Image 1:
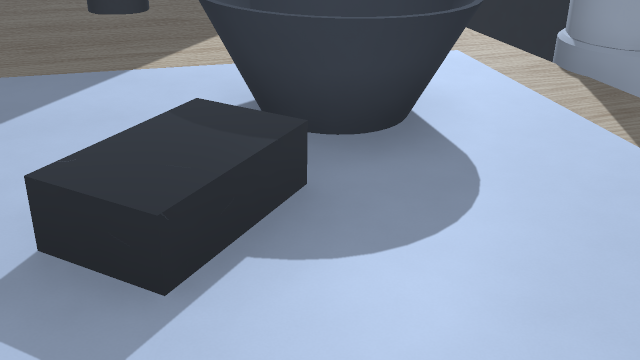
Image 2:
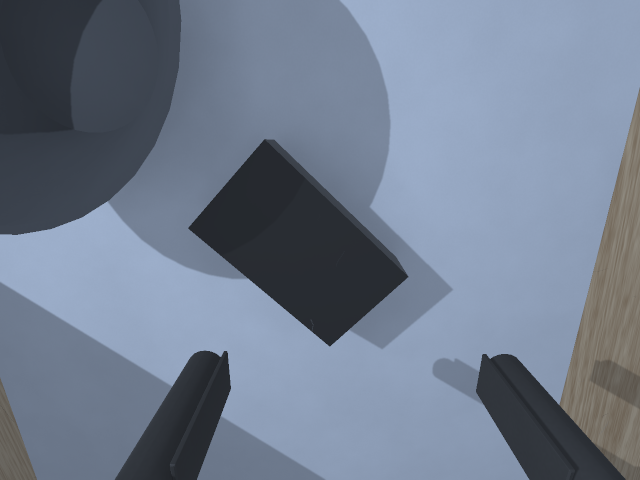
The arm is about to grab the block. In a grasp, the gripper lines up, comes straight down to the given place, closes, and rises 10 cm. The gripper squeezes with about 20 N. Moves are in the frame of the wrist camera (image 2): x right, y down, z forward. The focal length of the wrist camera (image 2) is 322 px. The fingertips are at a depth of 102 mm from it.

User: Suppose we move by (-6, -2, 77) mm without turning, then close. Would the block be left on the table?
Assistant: Yes.

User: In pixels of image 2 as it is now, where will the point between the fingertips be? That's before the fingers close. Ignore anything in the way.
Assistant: (328, 310)

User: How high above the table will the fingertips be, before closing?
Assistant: 19 mm
